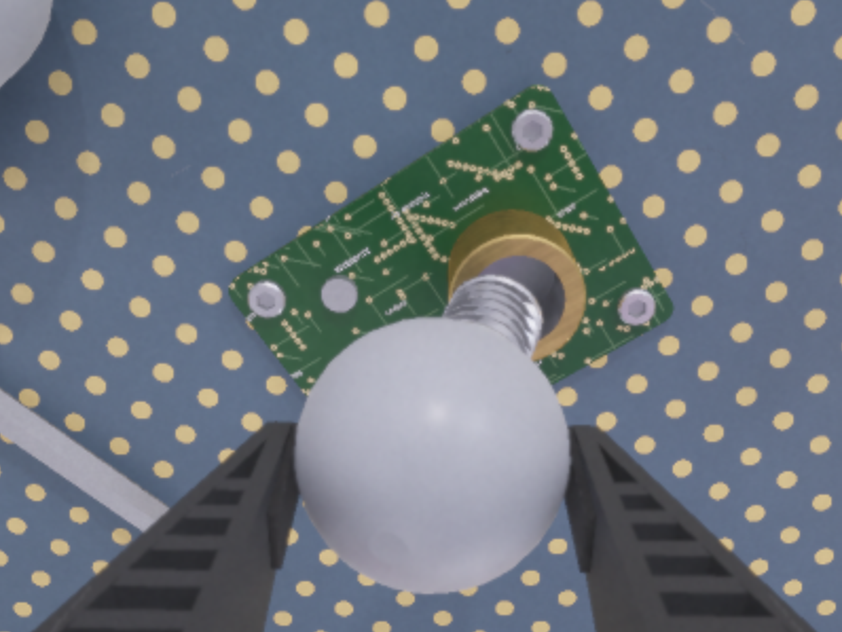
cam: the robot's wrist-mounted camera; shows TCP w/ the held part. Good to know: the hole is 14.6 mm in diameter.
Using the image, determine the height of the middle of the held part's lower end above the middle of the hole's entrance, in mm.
7 mm

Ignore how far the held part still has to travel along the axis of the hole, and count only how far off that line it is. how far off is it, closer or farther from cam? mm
closer, 1 mm

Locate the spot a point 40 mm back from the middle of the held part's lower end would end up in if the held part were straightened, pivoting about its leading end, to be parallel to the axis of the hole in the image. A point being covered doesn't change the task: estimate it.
(518, 450)

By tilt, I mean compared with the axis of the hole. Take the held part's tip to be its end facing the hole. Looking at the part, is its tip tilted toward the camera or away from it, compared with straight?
toward

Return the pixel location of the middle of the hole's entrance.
(517, 301)

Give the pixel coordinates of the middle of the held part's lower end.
(496, 315)

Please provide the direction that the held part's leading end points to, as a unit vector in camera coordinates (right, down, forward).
[0.28, -0.55, 0.79]

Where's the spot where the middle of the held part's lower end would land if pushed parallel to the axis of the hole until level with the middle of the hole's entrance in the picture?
(494, 298)

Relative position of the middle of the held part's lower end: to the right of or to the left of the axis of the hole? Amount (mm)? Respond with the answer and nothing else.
Left, 3 mm

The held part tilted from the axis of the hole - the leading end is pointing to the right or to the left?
Right

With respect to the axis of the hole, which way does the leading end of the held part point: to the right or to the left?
Right

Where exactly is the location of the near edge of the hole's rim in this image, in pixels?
(508, 256)
